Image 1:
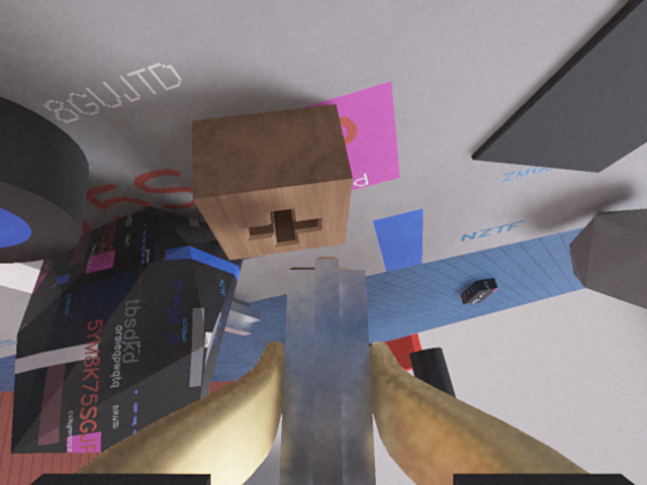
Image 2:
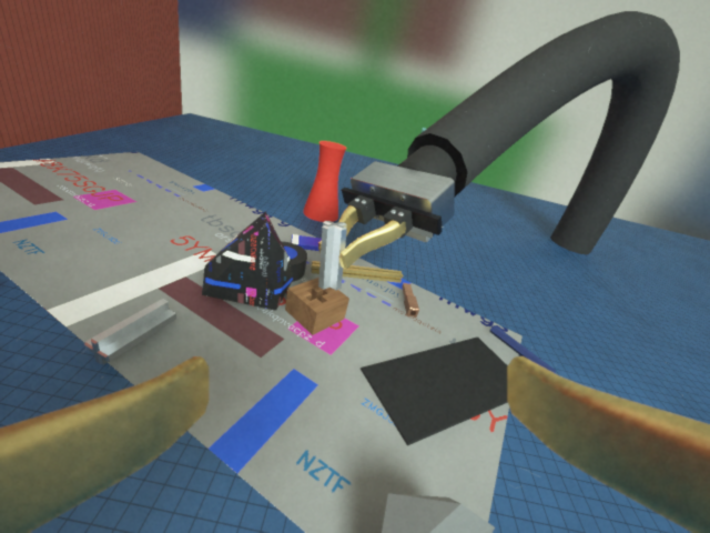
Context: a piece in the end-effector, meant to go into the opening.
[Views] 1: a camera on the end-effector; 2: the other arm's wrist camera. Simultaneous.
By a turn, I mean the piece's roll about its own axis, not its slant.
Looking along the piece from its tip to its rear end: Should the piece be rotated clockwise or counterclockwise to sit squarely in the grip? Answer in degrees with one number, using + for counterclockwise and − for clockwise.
0
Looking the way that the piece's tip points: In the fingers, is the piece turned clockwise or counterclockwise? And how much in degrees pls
0 deg
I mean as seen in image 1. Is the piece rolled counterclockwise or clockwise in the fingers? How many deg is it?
0 deg
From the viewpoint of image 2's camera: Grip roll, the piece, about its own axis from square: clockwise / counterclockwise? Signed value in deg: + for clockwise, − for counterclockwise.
0
